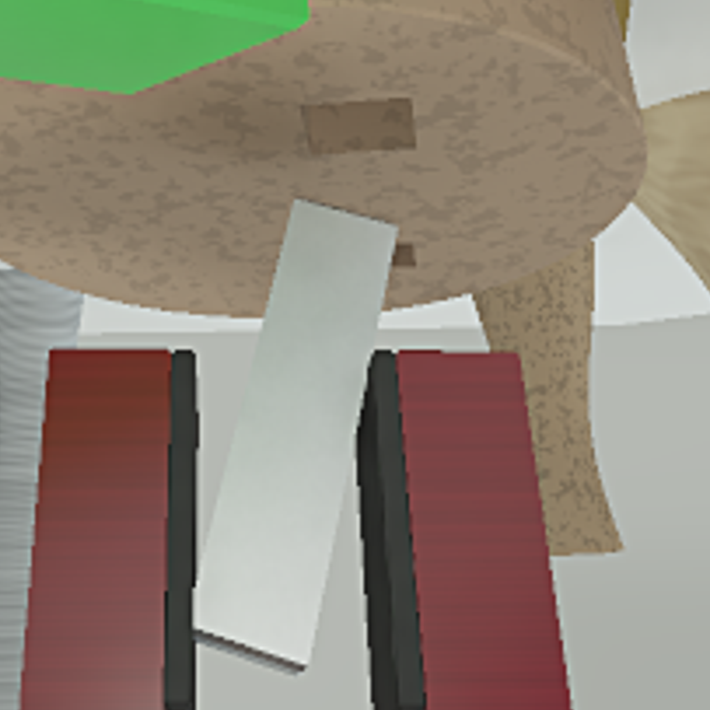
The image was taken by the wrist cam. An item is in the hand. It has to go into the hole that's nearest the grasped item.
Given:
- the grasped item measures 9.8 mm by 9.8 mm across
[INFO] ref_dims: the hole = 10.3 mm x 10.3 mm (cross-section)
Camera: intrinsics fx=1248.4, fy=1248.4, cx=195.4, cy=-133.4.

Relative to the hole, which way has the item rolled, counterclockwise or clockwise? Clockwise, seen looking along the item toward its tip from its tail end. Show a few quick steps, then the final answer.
Across its tip, its midline runs from (298, 213) to (388, 237)
Matched to the hole, that would run from (299, 215) to (388, 234)
So it's rolled about 10° clockwise
Final answer: Clockwise

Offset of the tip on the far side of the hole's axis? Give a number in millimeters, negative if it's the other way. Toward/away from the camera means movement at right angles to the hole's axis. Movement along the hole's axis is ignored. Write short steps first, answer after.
Tip at (343, 225), hole at (359, 127)
Gap along the axis ≈ 6.6 mm
Pushed straight in, it lands at (339, 162)
Its miss has a component of 33.7 px away from the camera
Scale that way ≈ 4.7 px/mm
Offset = 33.7 / 4.7 = 7.2 mm
Final answer: +7.2

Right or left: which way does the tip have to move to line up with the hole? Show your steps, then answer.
Tip at (343, 225), hole at (359, 127)
Gap along the axis ≈ 6.6 mm
Pushed straight in, it lands at (339, 162)
Its miss has a component of 22.5 px left
Scale that way ≈ 10.34 px/mm
Offset = 22.5 / 10.34 = 2.2 mm
Final answer: Right

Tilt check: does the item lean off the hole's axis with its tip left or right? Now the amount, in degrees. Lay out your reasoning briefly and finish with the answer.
Tip at (343, 225)
30 mm back along its center line: (264, 566)
If it were straight, that would be at (366, 579)
The difference has a component of 102.1 px left
At about 12.2 px/mm, that's 102.1 / 12.2 = 8.4 mm
Its tail end leans asin(8.4 / 30) = 16° that way, so its tip points right
Final answer: Right, 16°

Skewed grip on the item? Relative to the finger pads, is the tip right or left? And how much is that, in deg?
Right, 16°

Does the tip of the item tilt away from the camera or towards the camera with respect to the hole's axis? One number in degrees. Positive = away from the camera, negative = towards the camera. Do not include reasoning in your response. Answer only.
-3

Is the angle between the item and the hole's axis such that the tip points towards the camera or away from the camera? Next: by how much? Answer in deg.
Towards, 3°

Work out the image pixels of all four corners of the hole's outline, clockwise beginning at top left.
(298, 105), (411, 96), (416, 147), (311, 155)

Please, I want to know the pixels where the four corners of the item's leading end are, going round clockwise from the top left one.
(300, 196), (393, 222), (384, 252), (297, 228)

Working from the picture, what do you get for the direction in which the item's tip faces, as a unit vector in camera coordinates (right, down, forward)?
[0.28, -0.79, 0.54]

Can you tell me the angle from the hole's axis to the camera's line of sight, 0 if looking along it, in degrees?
63°

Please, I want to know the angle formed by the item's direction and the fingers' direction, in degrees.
16°

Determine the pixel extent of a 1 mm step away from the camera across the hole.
4.9

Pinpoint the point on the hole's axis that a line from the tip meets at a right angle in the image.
(364, 192)

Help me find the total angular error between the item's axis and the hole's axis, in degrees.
16°
